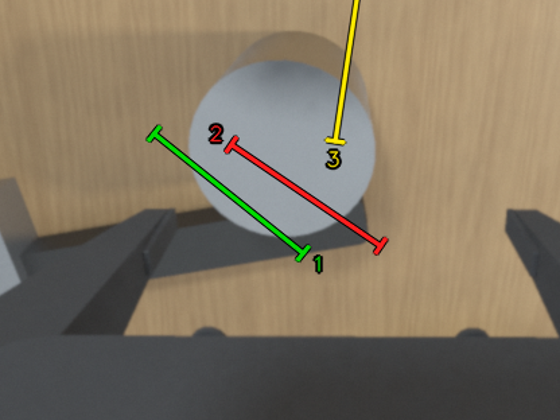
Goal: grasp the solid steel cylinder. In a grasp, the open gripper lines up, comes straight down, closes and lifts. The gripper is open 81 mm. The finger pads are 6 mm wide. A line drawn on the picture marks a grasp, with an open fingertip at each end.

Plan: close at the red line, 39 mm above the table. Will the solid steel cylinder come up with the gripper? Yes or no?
No
